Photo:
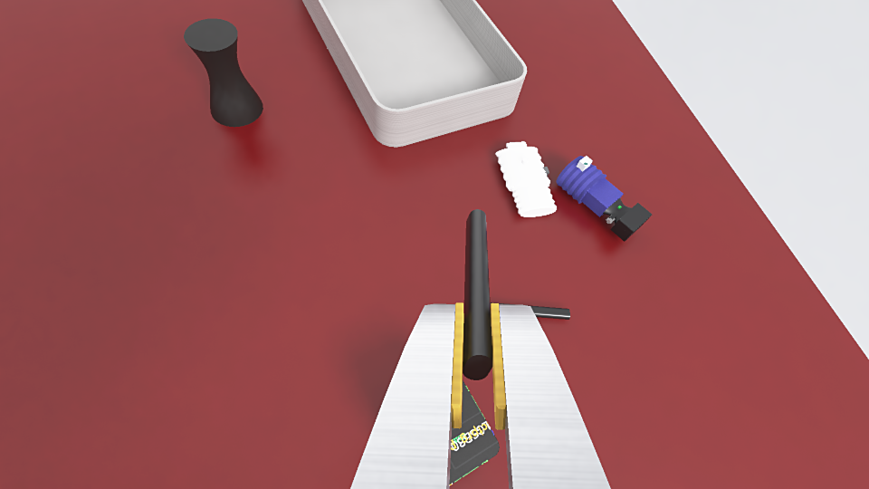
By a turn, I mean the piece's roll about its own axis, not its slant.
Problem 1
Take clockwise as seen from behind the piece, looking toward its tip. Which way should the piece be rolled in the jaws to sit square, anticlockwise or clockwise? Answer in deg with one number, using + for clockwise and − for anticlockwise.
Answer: -22
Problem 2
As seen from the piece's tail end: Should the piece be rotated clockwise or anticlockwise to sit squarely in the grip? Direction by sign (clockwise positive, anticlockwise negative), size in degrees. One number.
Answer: -22
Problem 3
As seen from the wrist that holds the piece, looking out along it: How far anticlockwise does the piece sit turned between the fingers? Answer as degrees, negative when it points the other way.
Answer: -22
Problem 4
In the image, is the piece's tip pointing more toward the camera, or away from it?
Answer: Away
